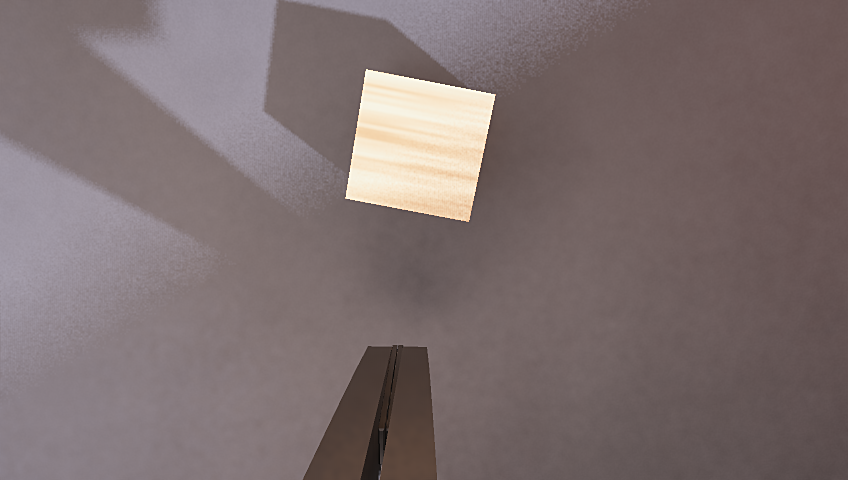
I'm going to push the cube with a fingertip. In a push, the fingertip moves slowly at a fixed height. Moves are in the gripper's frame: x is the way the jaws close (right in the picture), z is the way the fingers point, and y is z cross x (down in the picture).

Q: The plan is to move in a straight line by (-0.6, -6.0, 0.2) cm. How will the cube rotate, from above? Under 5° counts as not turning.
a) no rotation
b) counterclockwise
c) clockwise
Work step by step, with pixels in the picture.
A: The push goes from (398, 358) to (375, 153).
In the picture, it goes mostly up.
The center of mass is at (420, 145).
The push's line passes left of the center of mass.
Pushing up, left of the center of mass, turns it clockwise.
Answer: c
